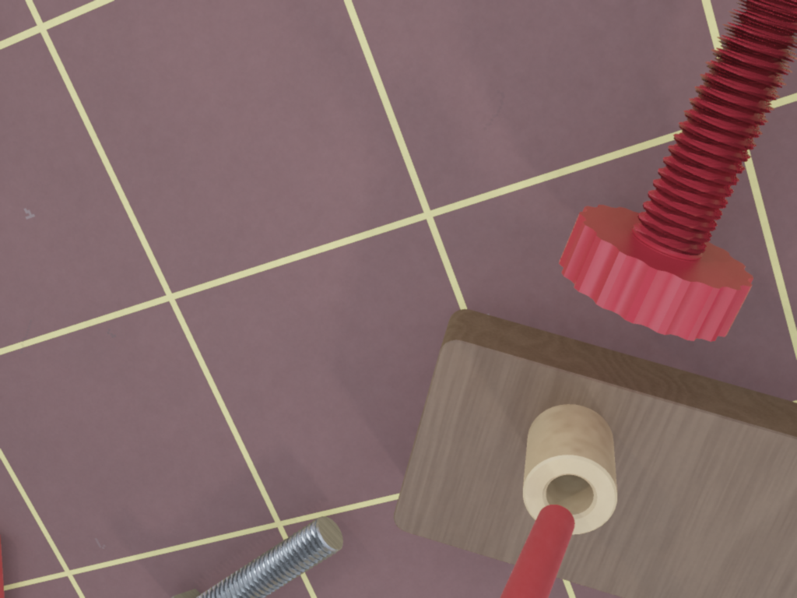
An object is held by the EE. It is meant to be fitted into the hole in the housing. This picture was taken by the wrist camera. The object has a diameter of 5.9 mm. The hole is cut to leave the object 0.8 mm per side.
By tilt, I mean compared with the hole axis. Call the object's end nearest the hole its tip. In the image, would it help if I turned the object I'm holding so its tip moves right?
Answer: No
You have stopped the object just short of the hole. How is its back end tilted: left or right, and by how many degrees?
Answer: Left, 10°
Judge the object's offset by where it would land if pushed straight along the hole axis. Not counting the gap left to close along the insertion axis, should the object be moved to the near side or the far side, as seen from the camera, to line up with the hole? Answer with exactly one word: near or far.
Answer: near
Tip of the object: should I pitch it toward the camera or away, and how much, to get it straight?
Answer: Toward, 6°
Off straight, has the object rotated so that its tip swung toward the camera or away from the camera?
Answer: Away from the camera
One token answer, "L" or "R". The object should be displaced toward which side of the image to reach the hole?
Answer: R
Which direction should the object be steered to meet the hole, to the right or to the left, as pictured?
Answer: It should be steered to the right.
